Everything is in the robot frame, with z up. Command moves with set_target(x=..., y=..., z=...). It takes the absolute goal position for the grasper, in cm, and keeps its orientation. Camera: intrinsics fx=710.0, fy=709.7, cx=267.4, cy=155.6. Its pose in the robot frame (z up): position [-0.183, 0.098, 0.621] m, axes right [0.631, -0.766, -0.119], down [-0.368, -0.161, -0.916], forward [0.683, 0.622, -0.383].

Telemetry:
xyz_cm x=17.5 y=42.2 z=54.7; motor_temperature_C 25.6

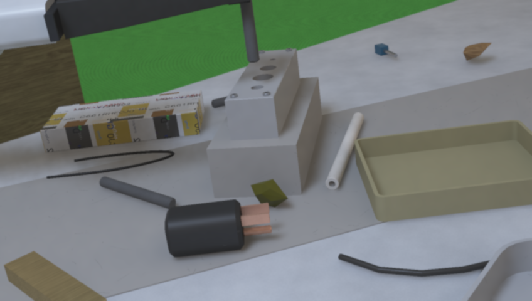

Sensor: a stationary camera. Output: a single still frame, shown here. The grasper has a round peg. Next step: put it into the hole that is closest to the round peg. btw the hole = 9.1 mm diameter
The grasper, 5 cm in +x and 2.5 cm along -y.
set_target(x=22.5, y=39.7, z=54.7)

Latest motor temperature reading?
25.6 C
